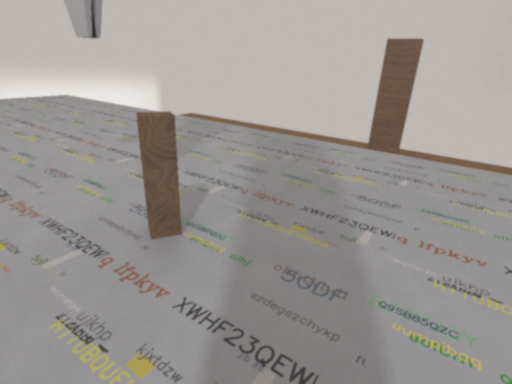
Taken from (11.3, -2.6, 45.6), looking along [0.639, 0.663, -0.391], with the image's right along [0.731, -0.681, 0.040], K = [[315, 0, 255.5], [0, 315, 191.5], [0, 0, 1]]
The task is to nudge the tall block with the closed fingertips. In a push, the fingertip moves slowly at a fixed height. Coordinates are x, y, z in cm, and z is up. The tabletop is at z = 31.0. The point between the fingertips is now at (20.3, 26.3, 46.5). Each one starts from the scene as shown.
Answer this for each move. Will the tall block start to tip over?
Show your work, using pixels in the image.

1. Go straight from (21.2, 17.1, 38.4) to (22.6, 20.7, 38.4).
Center of mass: (160, 177)
Path: (164, 165) to (157, 150)
The push is 7.4 cm up, and the edge of the base is 1.0 cm past the center of mass.
Tipping takes table friction over about 0.1, and most tables have more.
Answer: Yes

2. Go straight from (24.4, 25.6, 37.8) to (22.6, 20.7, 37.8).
Center of mass: (160, 177)
Path: (151, 142) to (158, 158)
The push is 6.8 cm up, and the edge of the base is 1.0 cm past the center of mass.
Tipping takes table friction over about 0.1, and most tables have more.
Answer: Yes
